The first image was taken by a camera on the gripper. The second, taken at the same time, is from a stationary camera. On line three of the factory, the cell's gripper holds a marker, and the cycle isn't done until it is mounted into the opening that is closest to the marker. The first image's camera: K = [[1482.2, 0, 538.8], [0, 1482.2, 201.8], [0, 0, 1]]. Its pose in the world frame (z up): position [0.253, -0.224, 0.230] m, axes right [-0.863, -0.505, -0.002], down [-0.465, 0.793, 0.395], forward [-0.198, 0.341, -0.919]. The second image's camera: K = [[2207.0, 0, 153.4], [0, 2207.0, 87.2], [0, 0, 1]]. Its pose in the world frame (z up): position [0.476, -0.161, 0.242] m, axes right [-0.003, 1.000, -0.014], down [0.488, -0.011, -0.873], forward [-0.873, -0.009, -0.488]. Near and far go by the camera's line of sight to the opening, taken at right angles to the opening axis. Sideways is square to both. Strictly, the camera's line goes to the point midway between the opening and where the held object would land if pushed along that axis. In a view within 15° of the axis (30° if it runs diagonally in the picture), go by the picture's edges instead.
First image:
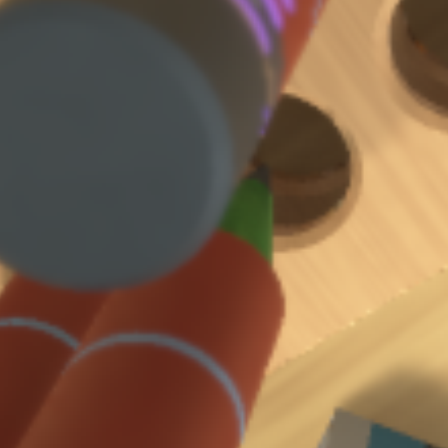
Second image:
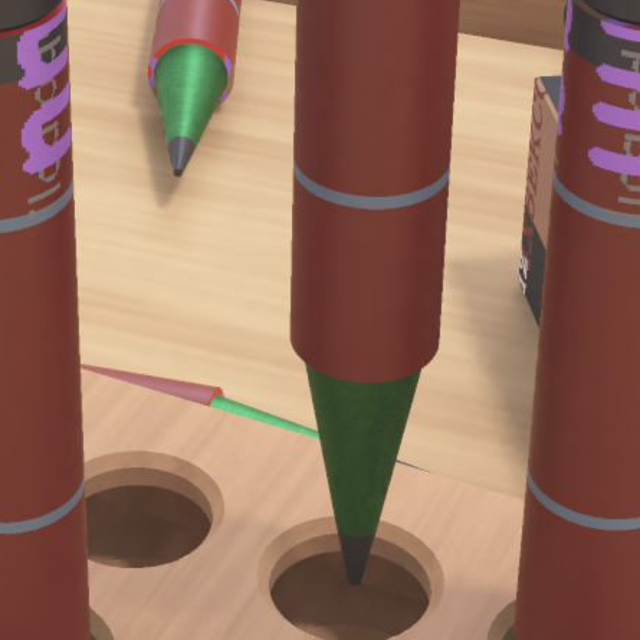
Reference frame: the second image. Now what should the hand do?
It's lined up and straight, so slide it straight in.

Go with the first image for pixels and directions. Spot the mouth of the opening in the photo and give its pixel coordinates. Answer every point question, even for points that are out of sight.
(271, 170)

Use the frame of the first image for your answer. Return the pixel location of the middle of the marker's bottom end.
(264, 170)

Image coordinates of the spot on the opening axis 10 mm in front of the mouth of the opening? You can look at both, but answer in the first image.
(259, 198)

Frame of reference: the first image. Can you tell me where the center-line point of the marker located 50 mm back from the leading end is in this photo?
(184, 341)

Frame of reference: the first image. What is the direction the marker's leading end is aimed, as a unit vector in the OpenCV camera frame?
[0.00, -0.39, 0.92]

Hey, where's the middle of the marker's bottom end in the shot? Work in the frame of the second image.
(354, 580)

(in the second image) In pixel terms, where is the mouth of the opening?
(350, 577)

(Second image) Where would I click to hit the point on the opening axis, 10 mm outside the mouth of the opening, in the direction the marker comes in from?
(352, 519)

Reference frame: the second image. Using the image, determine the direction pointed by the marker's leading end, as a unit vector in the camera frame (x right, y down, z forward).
[0.01, 0.87, 0.49]

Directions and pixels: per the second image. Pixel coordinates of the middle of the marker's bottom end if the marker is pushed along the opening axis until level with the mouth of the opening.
(354, 581)

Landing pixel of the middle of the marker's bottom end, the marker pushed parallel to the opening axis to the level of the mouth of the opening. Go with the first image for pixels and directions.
(264, 169)
